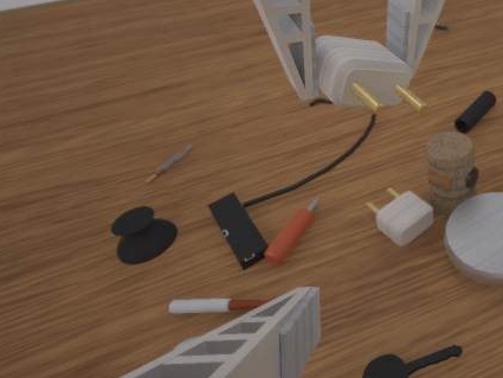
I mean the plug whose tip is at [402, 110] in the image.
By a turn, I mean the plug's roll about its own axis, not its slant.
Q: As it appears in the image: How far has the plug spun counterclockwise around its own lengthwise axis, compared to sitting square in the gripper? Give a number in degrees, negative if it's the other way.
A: -17
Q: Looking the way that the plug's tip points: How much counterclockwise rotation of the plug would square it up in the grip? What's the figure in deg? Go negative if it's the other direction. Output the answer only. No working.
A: -17
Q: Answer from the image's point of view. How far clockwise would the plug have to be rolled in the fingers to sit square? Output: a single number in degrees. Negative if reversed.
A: -17
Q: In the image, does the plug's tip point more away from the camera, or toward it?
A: Toward
